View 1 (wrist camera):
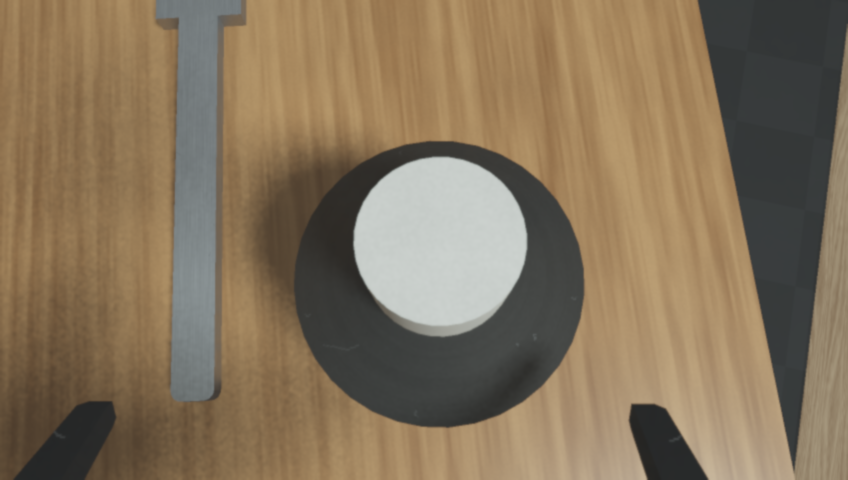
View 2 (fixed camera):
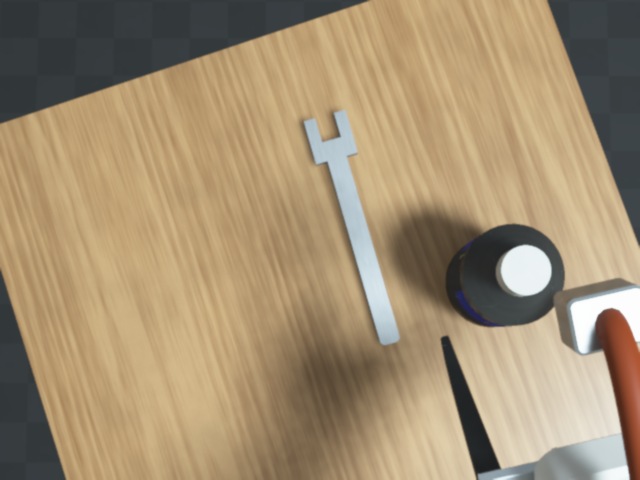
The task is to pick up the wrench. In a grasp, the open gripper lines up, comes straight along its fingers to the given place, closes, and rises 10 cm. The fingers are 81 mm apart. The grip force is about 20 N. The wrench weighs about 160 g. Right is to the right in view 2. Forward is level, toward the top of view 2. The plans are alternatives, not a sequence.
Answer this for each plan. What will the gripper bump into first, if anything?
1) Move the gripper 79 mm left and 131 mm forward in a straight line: Nothing
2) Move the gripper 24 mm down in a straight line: Nothing
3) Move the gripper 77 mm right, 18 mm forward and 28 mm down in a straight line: Nothing
